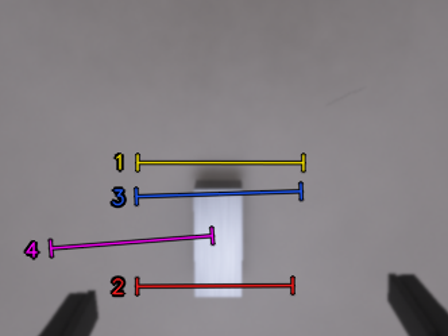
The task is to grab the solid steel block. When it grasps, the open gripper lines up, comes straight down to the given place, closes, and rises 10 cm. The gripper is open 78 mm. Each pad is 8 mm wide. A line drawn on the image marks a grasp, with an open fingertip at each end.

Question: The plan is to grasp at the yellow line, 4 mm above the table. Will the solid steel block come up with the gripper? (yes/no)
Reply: no
